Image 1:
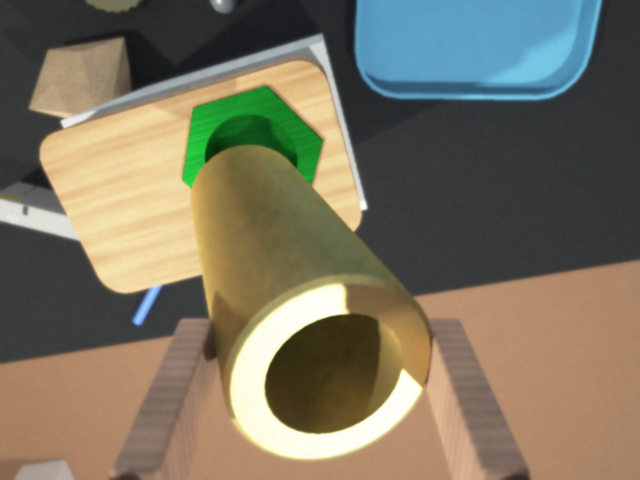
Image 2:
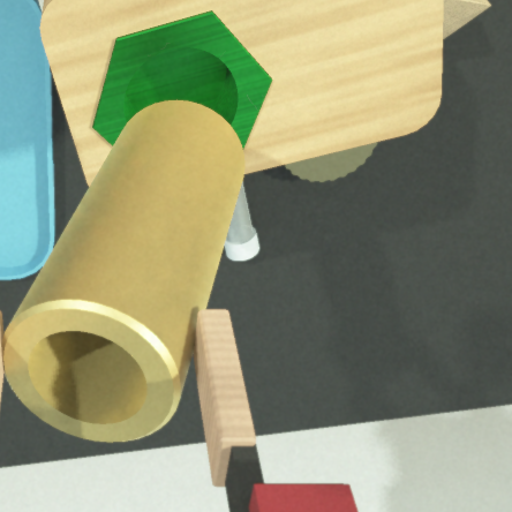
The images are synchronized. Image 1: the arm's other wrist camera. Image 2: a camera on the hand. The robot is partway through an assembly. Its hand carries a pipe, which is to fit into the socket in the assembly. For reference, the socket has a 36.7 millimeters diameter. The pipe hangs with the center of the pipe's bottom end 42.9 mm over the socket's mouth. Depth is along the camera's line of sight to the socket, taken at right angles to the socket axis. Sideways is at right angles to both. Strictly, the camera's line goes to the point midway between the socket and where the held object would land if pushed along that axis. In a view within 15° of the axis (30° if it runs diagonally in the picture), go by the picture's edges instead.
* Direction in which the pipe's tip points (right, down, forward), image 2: [0.28, -0.64, 0.72]
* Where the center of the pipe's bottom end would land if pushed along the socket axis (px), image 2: (167, 99)
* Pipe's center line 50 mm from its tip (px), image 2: (136, 262)

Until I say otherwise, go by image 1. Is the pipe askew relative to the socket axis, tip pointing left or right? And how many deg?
Left, 15°

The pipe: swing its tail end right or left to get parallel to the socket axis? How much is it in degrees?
Left, 15°
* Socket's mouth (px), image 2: (180, 104)
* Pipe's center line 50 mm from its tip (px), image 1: (282, 268)

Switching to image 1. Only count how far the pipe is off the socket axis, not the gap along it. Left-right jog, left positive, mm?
4.8 mm

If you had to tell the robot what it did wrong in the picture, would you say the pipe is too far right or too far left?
I'd say it's too far right.
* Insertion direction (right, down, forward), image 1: [0.00, -0.39, 0.92]
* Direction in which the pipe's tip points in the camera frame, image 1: [-0.28, -0.38, 0.88]
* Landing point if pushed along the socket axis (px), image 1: (262, 166)
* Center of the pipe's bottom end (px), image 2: (179, 163)
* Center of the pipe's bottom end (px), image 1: (248, 201)
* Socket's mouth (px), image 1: (251, 161)
